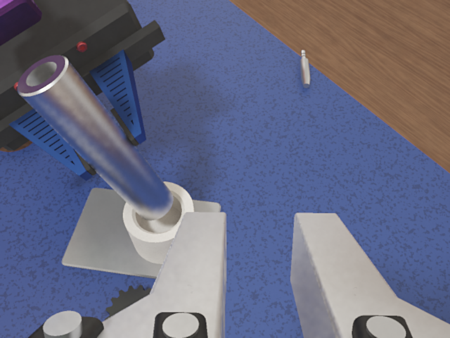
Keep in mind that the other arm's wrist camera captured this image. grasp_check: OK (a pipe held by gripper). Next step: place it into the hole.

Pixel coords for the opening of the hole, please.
(158, 210)
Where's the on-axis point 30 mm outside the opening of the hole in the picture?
(149, 179)
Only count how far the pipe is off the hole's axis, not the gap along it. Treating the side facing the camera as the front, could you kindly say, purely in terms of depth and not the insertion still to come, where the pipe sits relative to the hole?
Behind it
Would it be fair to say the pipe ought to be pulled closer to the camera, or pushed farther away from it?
pulled
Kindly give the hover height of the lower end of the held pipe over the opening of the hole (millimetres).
5 mm
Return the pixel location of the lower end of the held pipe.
(155, 203)
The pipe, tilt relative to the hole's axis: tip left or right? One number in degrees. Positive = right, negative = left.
16.5
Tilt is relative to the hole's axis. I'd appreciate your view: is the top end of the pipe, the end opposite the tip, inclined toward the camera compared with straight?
No
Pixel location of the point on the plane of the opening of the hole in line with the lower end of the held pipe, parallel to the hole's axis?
(156, 207)
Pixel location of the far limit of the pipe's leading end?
(152, 189)
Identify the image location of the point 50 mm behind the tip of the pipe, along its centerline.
(106, 147)
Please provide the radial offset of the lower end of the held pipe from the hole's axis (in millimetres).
2 mm
